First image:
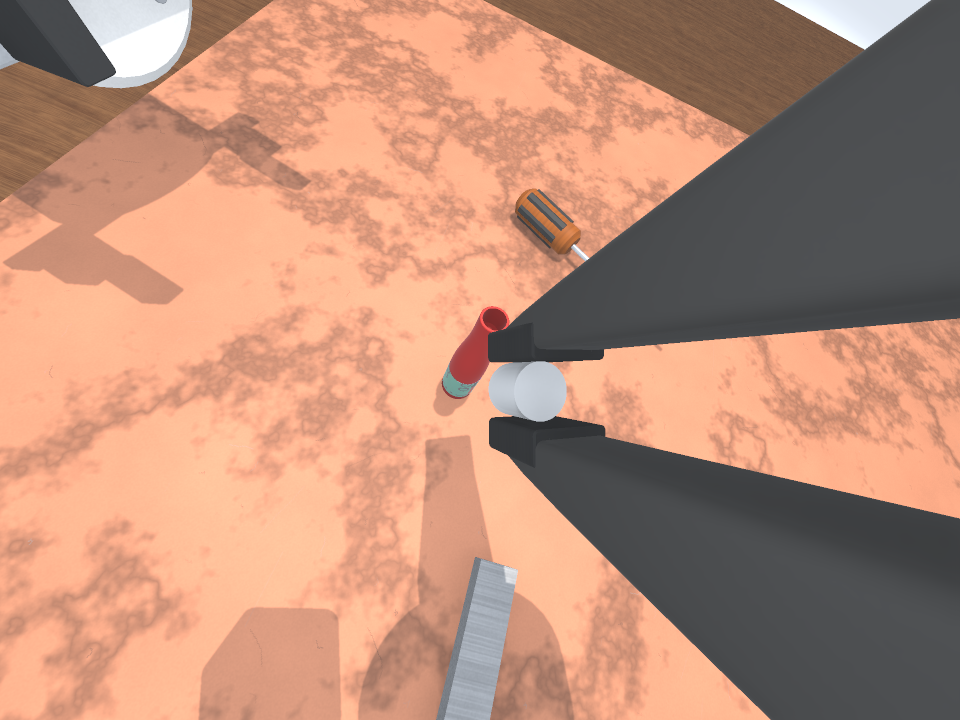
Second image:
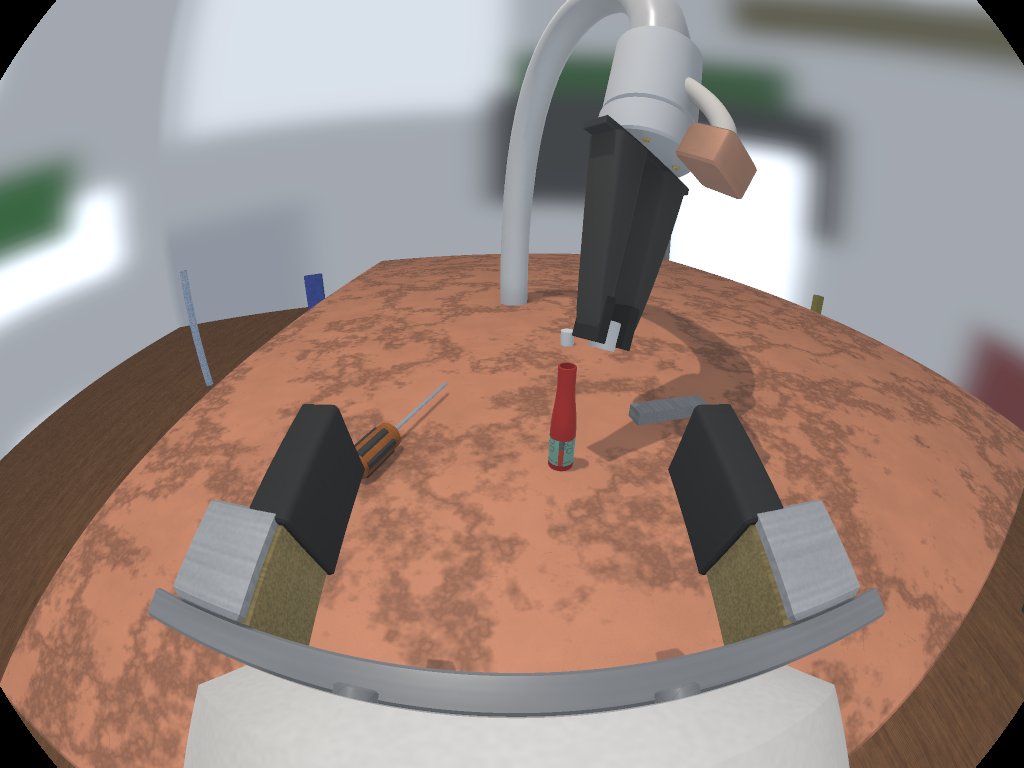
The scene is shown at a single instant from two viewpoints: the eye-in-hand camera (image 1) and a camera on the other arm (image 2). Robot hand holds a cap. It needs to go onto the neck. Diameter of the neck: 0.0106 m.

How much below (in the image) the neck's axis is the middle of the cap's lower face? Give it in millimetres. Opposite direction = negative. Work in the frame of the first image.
26.5

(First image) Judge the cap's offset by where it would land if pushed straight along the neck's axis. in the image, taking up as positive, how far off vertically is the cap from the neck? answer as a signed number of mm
-26.5 mm

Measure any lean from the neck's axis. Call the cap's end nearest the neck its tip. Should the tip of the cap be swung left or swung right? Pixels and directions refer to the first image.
It should be swung right.

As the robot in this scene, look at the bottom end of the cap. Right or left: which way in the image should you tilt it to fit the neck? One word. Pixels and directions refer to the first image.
right

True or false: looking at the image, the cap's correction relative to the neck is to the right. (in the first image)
False

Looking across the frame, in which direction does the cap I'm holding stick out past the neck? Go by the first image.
To the right.

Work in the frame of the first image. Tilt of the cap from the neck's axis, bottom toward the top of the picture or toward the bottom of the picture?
Up

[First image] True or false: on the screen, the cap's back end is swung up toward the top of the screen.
False
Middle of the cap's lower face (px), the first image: (512, 388)
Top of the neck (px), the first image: (494, 319)
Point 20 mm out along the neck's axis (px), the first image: (513, 286)
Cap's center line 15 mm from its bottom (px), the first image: (536, 390)
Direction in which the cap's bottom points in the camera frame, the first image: [-0.36, 0.03, 0.93]
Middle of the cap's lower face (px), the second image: (601, 348)
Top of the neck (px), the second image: (567, 365)
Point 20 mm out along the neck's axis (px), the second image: (569, 331)
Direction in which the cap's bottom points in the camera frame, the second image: [-0.24, 0.96, 0.15]
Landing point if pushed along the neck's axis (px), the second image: (600, 356)
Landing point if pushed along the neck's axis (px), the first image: (507, 393)

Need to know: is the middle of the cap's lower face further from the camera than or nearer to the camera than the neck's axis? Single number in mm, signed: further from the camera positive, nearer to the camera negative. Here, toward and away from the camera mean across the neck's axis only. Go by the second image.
19.4

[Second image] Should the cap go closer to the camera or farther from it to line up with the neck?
Closer

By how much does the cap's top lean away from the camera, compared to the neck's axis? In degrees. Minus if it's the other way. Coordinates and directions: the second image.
19

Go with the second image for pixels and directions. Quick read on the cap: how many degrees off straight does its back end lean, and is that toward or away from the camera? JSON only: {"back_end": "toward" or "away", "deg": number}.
{"back_end": "away", "deg": 19}
